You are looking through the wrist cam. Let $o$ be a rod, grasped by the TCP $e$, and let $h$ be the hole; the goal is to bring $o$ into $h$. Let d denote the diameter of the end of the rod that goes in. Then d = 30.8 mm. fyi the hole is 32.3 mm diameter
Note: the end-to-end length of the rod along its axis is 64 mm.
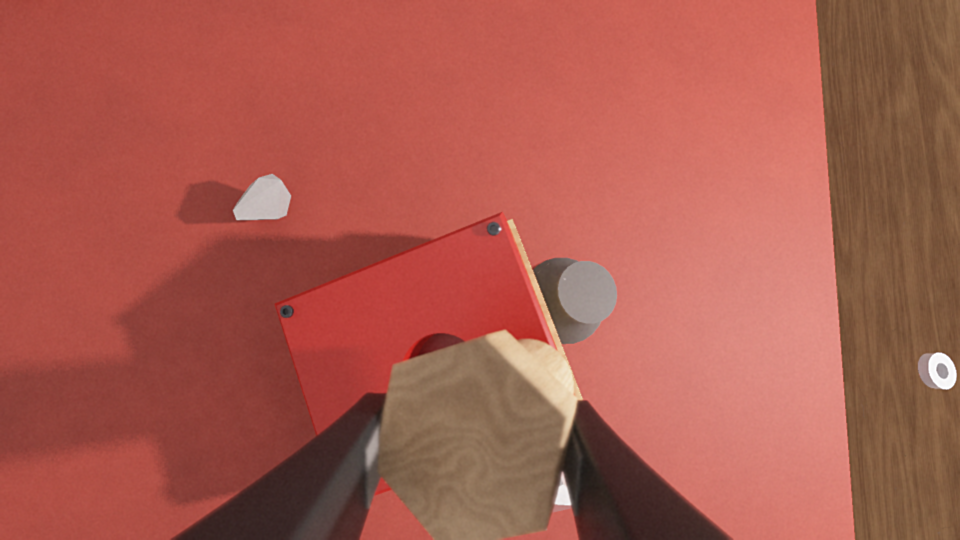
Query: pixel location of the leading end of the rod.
x=527, y=384

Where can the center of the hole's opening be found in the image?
x=440, y=375

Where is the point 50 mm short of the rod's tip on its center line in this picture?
x=484, y=424

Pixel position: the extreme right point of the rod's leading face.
x=573, y=387

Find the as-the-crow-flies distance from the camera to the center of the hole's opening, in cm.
17.6 cm

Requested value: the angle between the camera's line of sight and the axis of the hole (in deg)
16 degrees

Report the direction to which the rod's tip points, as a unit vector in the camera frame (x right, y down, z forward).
[0.29, 0.06, 0.96]

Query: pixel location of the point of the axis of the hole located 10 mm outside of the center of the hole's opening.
x=434, y=379

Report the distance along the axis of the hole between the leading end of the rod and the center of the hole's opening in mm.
16.4 mm

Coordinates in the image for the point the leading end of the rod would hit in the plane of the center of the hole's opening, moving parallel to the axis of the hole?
x=529, y=376

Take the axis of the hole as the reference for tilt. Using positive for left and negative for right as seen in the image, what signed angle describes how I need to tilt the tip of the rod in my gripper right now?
9°

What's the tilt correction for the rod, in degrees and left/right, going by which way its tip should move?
9° left
